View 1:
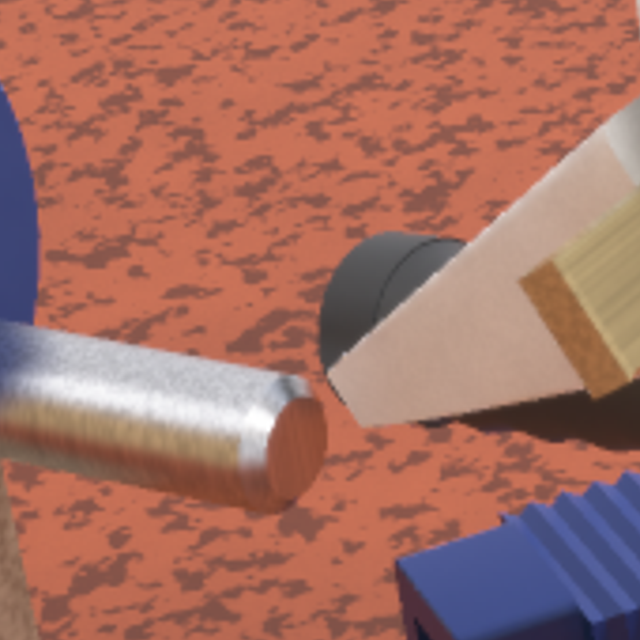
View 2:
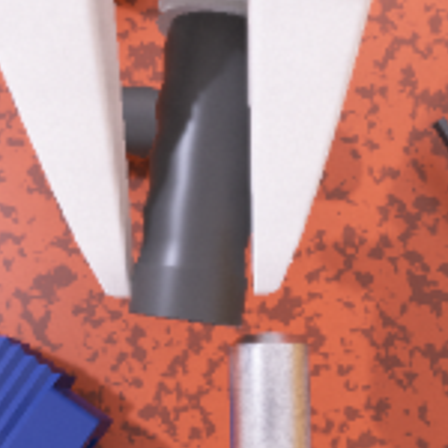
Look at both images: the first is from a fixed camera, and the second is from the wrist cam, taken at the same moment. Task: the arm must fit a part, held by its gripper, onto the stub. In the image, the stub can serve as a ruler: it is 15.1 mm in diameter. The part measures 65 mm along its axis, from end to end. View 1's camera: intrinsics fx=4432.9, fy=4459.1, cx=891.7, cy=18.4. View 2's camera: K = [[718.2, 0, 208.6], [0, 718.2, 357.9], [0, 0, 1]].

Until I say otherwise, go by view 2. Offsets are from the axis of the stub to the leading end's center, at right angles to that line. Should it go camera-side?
No.
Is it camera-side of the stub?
Yes.
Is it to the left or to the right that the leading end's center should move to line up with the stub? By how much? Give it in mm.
15 mm right
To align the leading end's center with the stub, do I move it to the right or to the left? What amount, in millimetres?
15 mm right
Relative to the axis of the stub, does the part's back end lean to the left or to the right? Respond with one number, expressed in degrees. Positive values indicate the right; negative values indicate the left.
+9
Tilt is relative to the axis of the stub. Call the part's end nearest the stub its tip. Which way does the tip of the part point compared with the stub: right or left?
Left
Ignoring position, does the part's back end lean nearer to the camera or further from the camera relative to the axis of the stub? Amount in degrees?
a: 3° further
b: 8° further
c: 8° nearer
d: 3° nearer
c
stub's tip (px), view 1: (296, 447)
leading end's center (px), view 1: (385, 325)
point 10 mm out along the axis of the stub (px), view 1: (372, 462)
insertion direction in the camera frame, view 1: [-0.87, -0.11, 0.48]
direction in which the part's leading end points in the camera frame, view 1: [-0.77, -0.05, 0.64]
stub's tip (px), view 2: (268, 336)
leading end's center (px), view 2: (185, 320)
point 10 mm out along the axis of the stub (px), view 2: (266, 283)
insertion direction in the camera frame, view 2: [0.02, 1.00, -0.08]
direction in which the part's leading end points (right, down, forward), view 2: [-0.13, 0.99, 0.07]
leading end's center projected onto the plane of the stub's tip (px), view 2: (185, 333)
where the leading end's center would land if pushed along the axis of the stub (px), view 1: (367, 321)
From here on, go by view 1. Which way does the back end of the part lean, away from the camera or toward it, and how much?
Toward the camera, 12 degrees.
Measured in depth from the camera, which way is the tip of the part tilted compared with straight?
Away from the camera
